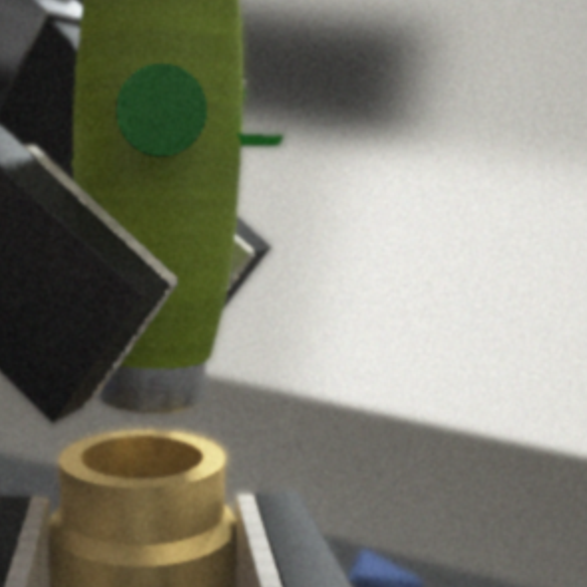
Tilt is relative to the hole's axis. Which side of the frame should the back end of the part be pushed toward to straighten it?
Left

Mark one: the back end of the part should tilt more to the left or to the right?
left

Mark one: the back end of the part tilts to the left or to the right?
right

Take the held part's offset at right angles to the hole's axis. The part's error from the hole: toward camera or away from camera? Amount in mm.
Away from camera, 1.9 mm.

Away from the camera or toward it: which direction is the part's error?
Away from the camera.

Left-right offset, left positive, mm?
-1.3 mm

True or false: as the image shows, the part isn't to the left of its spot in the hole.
True

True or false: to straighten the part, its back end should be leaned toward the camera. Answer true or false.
false

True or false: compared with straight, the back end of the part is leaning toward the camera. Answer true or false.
true
